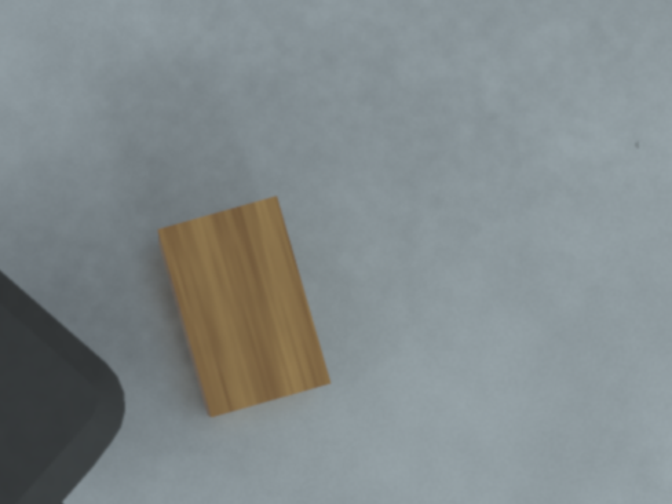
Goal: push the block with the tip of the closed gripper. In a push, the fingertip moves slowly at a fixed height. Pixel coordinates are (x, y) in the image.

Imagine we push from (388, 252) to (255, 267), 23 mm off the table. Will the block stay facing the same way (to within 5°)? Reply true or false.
false
